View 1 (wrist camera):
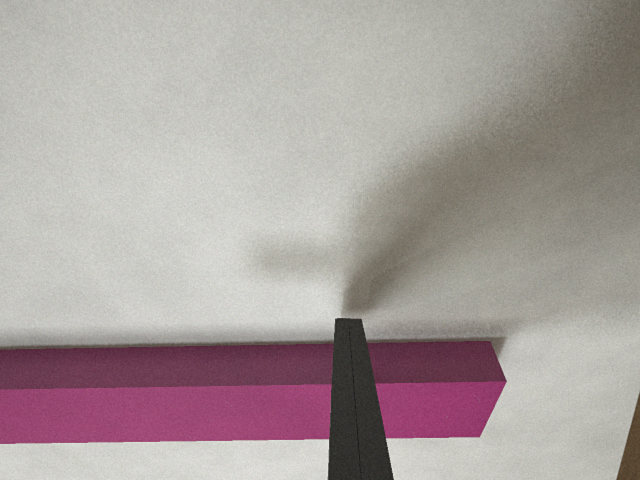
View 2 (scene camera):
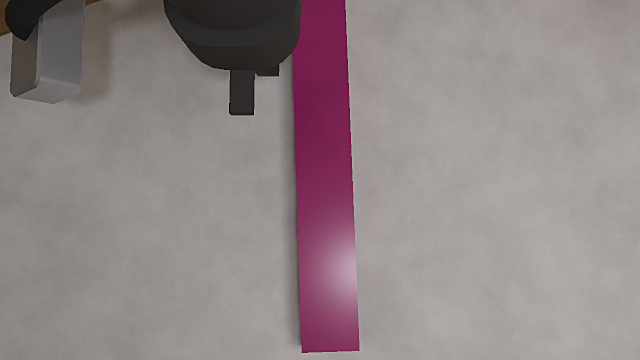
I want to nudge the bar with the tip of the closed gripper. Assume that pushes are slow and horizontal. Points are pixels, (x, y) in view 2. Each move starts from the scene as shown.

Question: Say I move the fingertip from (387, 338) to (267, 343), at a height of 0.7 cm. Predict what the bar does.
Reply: It slides, and turns clockwise by about 25° (seen from above).

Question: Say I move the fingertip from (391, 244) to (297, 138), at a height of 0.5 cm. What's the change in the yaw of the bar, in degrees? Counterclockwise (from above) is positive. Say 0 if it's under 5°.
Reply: 0

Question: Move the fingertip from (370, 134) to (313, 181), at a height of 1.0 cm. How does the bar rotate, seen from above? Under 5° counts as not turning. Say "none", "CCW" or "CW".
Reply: none
